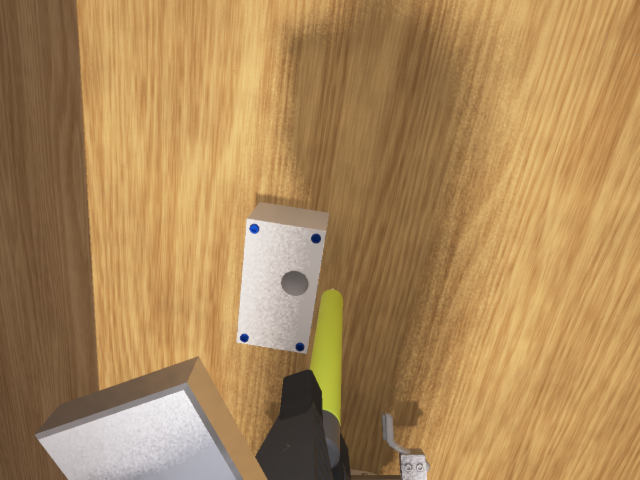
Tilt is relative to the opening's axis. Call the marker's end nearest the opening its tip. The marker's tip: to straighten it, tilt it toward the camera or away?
Toward, by 7.2°.
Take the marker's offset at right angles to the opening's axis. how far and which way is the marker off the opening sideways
23.9 mm right
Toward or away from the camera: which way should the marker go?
Away from the camera
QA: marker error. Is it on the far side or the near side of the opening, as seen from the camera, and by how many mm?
Near side, 12.3 mm
